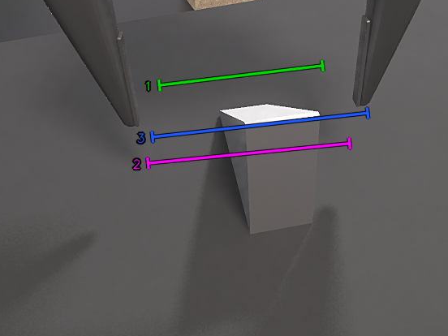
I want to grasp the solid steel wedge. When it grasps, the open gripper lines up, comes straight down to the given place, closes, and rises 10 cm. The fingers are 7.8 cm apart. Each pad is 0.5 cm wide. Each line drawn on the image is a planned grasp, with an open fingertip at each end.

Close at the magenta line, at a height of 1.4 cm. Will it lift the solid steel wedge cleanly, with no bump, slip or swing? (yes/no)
yes
